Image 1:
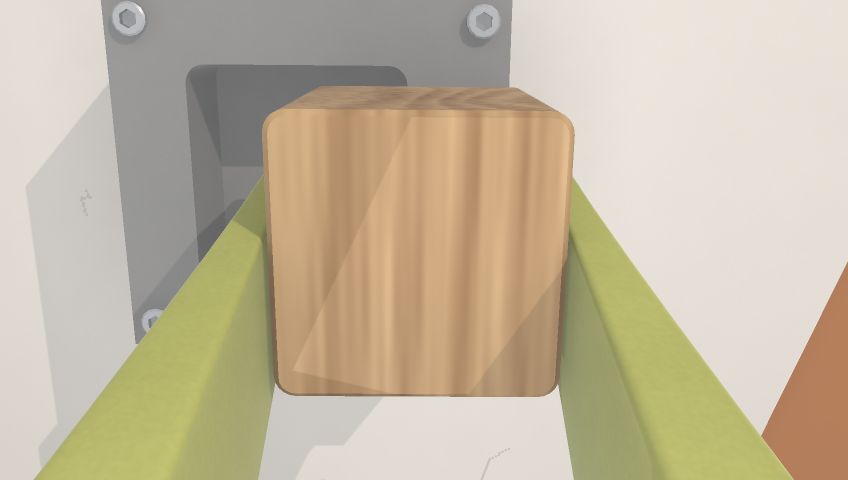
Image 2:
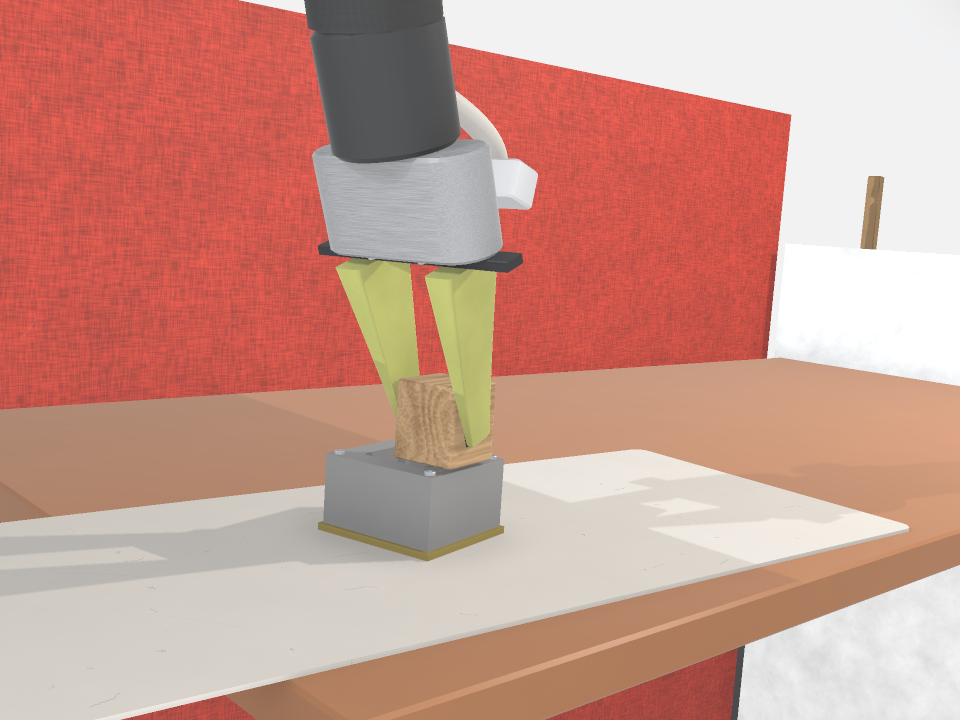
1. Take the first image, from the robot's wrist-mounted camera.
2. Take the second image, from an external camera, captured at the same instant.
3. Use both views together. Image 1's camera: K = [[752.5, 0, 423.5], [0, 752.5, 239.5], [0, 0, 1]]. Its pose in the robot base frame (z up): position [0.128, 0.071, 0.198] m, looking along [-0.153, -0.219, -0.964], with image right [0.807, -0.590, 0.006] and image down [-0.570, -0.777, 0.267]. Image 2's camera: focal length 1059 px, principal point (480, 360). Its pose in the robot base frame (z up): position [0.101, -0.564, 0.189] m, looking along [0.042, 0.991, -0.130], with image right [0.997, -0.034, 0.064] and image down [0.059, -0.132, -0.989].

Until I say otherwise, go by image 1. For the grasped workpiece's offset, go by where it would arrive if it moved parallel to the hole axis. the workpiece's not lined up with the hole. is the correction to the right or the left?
to the left
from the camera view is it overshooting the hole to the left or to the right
to the right
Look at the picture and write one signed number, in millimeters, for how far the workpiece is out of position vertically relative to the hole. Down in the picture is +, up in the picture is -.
+3 mm
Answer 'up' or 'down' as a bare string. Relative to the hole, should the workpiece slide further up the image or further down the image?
up
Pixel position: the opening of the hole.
(299, 175)
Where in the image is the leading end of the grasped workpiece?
(418, 194)
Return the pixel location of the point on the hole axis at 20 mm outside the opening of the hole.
(282, 196)
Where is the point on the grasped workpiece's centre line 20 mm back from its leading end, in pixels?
(418, 217)
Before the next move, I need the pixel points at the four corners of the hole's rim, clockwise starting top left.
(184, 64), (407, 66), (407, 277), (199, 276)
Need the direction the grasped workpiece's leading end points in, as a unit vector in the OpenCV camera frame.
[-0.01, -0.27, 0.96]
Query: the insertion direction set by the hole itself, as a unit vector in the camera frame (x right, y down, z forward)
[-0.01, -0.27, 0.96]
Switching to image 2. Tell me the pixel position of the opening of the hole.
(413, 455)
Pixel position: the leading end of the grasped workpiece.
(442, 458)
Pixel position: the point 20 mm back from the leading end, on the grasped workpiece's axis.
(444, 424)
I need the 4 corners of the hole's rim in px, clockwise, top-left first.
(362, 453), (408, 443), (464, 456), (420, 467)
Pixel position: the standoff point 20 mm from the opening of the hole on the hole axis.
(415, 422)
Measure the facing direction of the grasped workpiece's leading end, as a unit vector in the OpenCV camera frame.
[-0.06, 0.99, 0.13]
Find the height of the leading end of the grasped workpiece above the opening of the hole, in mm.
3
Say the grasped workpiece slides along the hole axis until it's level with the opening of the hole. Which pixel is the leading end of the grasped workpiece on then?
(442, 463)
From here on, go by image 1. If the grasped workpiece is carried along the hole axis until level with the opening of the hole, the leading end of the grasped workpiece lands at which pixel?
(418, 191)
